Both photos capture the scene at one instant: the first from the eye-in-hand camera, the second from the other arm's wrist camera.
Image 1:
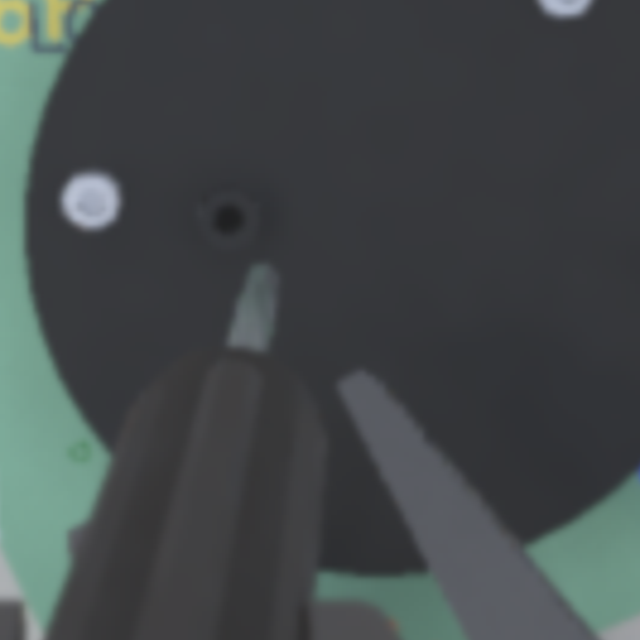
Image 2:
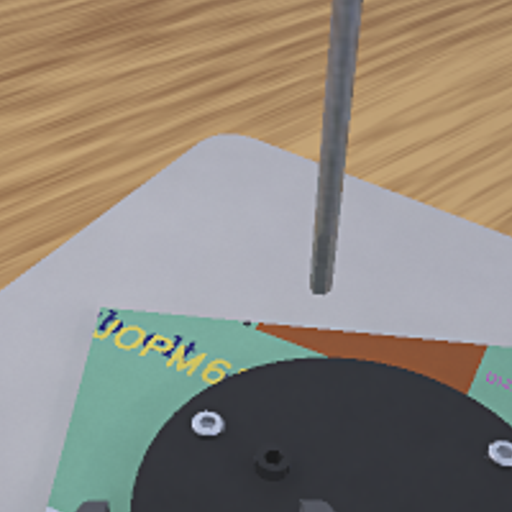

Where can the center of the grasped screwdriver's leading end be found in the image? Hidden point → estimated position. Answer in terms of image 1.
(263, 278)
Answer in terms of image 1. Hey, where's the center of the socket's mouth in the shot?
(229, 220)
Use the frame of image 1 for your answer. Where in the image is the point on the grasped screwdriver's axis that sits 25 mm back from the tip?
(249, 340)
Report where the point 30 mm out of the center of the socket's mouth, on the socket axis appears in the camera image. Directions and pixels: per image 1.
(237, 270)
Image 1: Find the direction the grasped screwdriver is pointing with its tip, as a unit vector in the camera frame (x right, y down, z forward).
[0.09, -0.32, 0.94]
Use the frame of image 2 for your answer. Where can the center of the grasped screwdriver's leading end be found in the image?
(320, 289)
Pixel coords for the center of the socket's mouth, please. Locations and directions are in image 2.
(273, 456)
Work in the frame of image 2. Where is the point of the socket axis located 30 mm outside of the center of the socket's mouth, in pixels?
(296, 333)
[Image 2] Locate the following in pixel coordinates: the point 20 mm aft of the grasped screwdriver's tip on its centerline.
(332, 156)
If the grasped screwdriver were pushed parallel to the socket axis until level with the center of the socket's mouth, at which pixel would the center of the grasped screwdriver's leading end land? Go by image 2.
(285, 458)
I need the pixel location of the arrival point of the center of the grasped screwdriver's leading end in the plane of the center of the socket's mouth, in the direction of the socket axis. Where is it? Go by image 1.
(248, 212)
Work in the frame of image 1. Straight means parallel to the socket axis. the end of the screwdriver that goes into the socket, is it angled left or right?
right
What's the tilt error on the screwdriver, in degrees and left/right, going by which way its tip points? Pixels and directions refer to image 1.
5° right
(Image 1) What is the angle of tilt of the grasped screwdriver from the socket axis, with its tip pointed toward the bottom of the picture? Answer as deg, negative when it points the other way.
-1
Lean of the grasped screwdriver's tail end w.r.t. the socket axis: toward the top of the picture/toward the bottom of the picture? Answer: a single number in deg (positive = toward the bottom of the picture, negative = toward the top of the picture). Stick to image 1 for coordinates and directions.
1
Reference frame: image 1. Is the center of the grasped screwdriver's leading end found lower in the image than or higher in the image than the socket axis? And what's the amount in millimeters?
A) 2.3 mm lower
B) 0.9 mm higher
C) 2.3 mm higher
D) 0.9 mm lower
B
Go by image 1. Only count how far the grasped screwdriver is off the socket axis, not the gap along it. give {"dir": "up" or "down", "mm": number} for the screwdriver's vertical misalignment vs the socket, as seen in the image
{"dir": "up", "mm": 0.9}
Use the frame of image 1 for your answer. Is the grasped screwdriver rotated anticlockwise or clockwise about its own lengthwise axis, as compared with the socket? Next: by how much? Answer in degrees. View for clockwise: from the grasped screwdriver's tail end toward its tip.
Unclear from this view: somewhere between 14° clockwise and 25° anticlockwise. I'd look again from closer, or from another side.
